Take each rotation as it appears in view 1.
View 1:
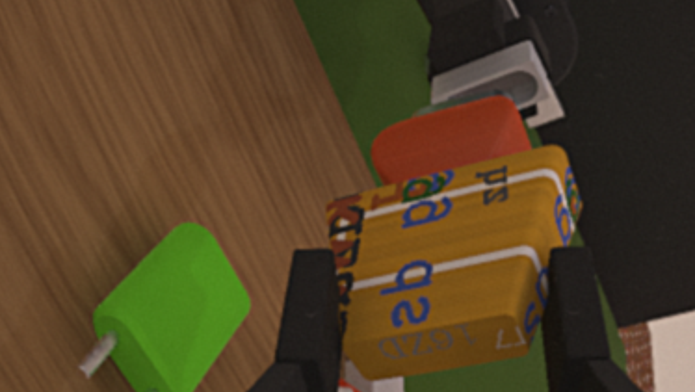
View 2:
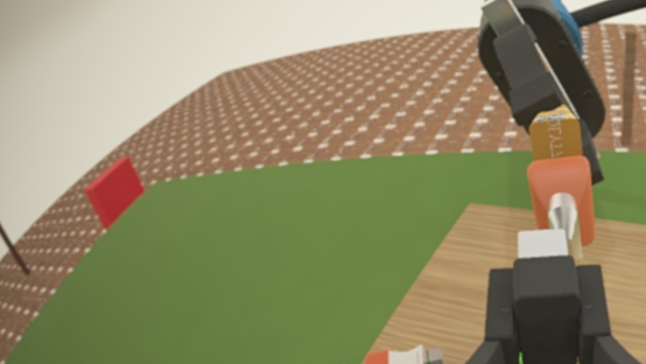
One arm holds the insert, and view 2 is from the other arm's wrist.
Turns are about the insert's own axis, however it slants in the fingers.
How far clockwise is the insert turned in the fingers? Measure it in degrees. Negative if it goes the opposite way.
-20

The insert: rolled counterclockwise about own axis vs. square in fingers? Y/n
Yes

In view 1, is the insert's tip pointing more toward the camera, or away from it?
Away
